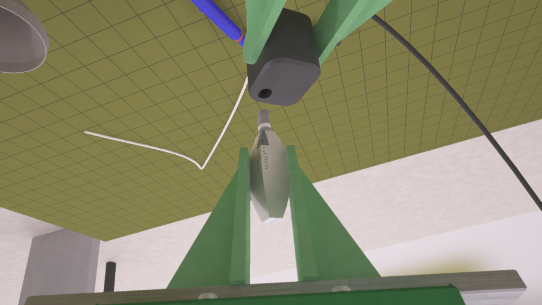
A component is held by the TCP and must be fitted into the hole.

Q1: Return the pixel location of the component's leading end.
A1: (262,112)
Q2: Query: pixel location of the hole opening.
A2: (265,93)
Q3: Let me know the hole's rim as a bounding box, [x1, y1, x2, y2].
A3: [258, 88, 272, 98]
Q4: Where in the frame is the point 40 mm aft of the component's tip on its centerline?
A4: (270,198)
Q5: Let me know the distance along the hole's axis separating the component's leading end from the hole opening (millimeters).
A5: 7.8 mm
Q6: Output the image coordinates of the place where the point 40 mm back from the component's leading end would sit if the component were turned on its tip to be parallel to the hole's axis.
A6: (270,198)
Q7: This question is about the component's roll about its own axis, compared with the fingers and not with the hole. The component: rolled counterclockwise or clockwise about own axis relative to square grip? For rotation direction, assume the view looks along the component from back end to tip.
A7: clockwise
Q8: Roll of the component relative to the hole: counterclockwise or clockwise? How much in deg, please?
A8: Can't tell exactly from this view: probably between 20 degrees clockwise and 7 degrees counterclockwise. A closer look or another angle would help.
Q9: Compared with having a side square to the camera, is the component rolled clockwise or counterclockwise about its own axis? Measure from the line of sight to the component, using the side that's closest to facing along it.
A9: clockwise
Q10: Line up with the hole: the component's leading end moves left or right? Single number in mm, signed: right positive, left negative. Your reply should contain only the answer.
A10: +1.7
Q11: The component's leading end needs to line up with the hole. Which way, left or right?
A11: right
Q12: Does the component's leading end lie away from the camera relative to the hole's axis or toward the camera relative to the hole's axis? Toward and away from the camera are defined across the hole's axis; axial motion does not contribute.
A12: away
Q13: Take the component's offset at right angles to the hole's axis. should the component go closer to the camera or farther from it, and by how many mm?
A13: closer to the camera, 3.0 mm
